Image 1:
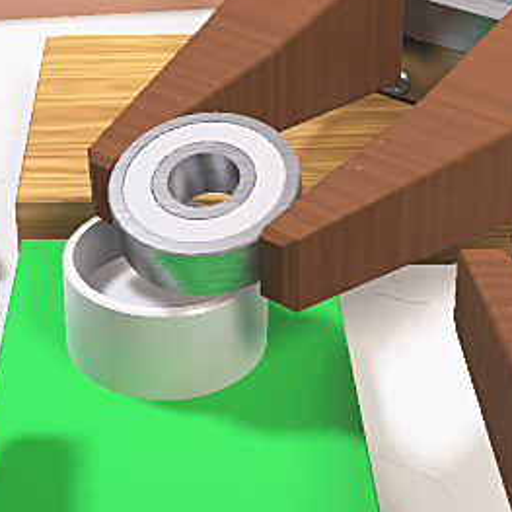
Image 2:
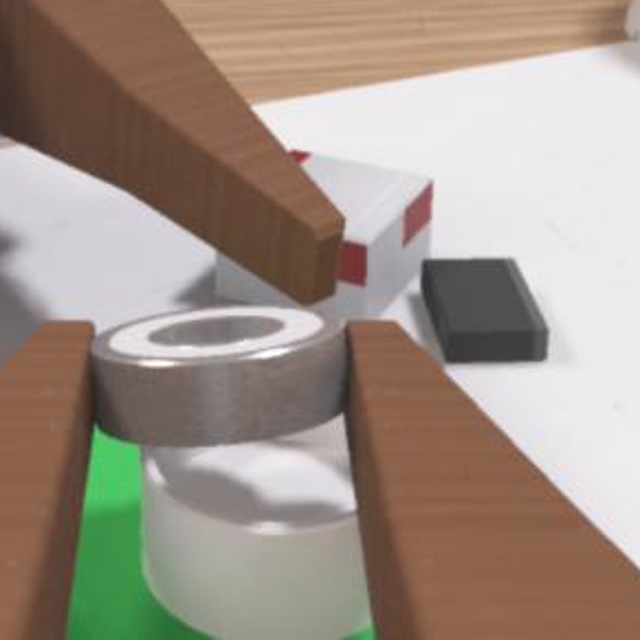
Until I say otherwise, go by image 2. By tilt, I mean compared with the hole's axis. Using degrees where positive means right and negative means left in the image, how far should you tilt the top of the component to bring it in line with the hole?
5.4°
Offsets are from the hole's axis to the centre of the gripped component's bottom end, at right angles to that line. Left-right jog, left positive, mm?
-5.7 mm
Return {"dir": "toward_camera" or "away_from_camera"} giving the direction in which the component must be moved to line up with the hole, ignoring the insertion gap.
{"dir": "away_from_camera"}
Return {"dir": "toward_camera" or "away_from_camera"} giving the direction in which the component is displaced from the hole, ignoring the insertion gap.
{"dir": "toward_camera"}
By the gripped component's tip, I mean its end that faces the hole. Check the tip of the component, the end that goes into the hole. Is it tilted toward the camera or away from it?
Toward the camera
